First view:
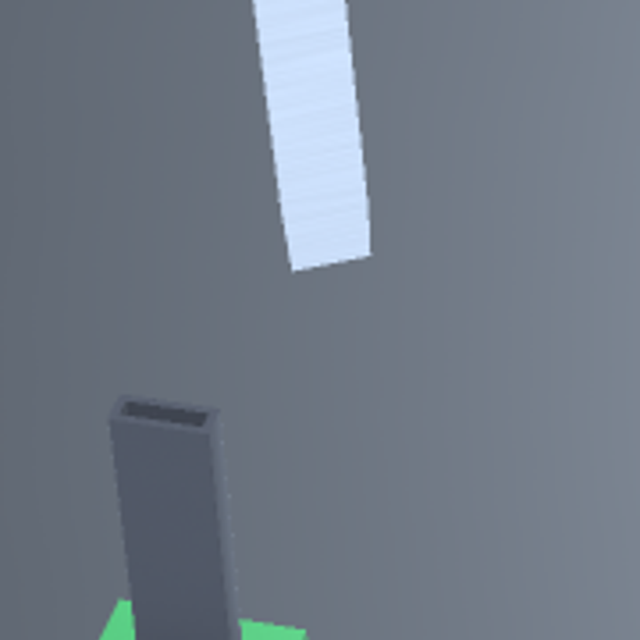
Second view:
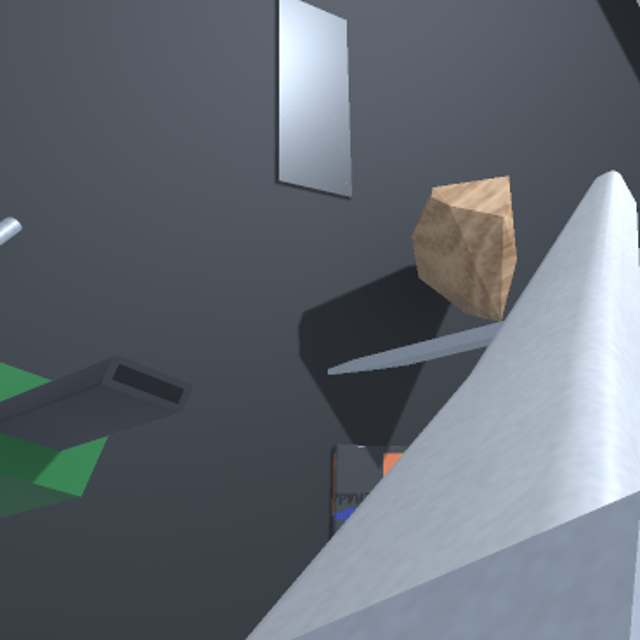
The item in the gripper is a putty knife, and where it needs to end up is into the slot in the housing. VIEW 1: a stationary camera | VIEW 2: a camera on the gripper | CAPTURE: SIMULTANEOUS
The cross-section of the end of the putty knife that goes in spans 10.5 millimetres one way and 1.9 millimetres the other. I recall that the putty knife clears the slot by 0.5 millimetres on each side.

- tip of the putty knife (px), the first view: (331, 261)
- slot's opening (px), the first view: (163, 413)
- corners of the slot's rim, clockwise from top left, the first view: (125, 400), (209, 413), (202, 427), (118, 414)
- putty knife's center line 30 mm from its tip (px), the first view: (307, 64)
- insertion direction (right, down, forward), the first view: [0.08, 0.66, 0.75]
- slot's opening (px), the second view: (149, 384)
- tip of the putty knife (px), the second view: (353, 369)
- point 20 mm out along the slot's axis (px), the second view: (216, 360)
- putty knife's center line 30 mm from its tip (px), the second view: (468, 340)
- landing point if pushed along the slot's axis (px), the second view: (275, 393)
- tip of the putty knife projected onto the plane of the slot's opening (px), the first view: (340, 404)
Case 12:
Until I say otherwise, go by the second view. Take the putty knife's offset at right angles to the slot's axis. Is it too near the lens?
No
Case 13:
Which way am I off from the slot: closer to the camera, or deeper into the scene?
Deeper into the scene.
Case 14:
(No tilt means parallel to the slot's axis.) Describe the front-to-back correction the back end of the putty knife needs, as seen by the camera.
Leaning away from the camera
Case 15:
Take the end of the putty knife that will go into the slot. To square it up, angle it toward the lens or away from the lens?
Toward the lens
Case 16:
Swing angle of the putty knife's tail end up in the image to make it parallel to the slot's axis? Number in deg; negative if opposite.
2
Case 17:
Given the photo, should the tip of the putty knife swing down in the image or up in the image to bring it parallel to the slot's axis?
down
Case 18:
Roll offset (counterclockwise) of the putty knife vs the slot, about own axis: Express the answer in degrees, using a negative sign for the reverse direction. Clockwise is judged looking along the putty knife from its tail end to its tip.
27
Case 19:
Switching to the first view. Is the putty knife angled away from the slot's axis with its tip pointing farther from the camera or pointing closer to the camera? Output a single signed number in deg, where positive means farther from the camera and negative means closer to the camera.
3
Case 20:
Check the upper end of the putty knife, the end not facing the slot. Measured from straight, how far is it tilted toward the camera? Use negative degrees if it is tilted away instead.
3°
